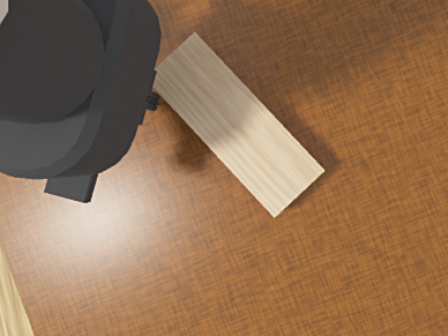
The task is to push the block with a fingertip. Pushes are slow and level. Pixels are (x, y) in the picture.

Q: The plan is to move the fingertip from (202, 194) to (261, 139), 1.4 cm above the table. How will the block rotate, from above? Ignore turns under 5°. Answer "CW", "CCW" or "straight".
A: CCW
